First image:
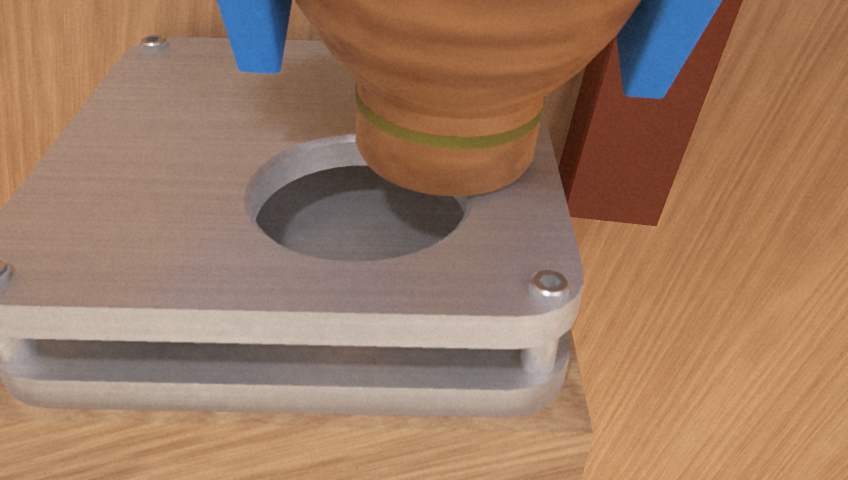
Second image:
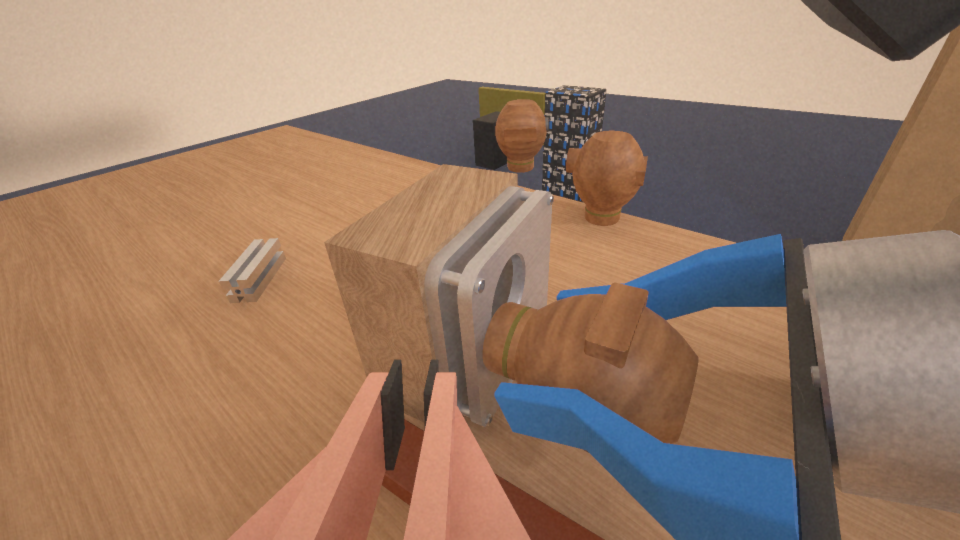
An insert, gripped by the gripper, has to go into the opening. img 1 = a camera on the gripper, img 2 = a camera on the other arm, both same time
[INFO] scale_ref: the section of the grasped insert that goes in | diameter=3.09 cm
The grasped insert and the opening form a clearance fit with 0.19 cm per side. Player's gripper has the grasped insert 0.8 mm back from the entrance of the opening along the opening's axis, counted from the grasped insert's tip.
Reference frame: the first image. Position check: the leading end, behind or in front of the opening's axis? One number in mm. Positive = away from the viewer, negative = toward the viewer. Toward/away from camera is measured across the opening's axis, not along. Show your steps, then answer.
The first image: leading end at (444, 147), opening at (360, 190)
The second image: leading end at (499, 335), opening at (509, 293)
Let g be the gap along the axis, d the offset away from the first image's camera, and s the offset to the right in the first image
s ≈ 14.0 mm
In the first image it looks 7.0 mm out along the axis: 0.84 g + 0.55 d - 0.04 s = 7.0
In the second image it looks 18.6 mm across the axis (down is positive): 0.74 d + 0.67 s = 18.6
Solving: g = 0.8 mm, d = 12.5 mm
Final answer: 12.5

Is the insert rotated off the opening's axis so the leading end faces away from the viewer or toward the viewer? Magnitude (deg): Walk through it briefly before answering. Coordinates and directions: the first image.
If it were straight, the insert would be seen about 60° from end-on
It's seen about 59° from end-on
Its rear end leans 60 - 59 = 1° toward the viewer, so its leading end points away from the viewer
Final answer: 1° away
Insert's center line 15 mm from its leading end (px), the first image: (452, 68)
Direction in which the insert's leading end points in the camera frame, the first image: [-0.07, 0.78, 0.62]
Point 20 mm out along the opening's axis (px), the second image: (553, 305)
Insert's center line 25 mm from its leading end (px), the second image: (554, 354)
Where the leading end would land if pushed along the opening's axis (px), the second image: (497, 334)
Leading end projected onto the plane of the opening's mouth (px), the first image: (444, 151)

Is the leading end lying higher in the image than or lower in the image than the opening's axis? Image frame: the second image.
Lower
